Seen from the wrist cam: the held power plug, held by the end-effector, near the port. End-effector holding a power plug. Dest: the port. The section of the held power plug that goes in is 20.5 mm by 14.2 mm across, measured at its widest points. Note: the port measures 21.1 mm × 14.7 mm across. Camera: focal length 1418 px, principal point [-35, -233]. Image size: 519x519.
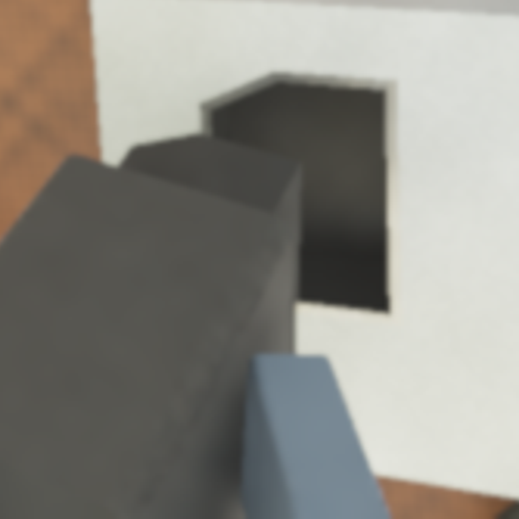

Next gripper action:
Tilt the power plug's rear end 9 degrees to the right and 11 degrees toward the viewer, pivoting on its tip. Turn it 5 degrees anticlockwise, as seen from its rear end. Shift the power plug 5.5 mm to the right and 1.5 mm toward the viewer. Then guide it straight in.

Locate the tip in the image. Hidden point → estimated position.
[214, 238]

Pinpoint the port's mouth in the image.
[299, 195]

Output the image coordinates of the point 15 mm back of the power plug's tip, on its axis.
[139, 365]

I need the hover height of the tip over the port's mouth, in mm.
8.4

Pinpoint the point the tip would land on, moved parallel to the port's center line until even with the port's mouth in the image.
[232, 186]
